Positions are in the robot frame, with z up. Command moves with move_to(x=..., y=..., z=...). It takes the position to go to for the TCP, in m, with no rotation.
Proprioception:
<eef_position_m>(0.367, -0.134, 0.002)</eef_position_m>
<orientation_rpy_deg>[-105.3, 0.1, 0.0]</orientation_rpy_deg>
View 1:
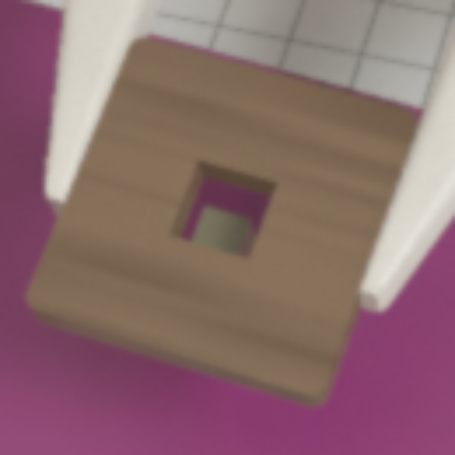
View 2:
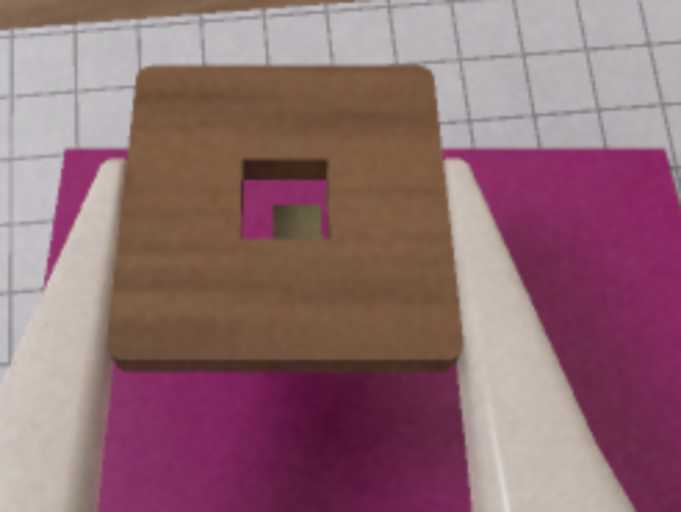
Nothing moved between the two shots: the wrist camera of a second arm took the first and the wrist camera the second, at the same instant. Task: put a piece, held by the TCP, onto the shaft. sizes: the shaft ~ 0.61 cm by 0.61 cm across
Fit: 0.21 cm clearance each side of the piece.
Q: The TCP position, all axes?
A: (0.367, -0.134, 0.002)
